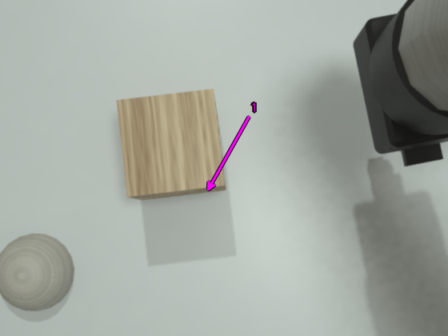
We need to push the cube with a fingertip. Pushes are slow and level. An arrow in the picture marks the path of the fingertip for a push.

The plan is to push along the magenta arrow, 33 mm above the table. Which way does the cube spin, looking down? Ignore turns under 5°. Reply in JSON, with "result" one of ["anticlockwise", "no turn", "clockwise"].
{"result": "clockwise"}
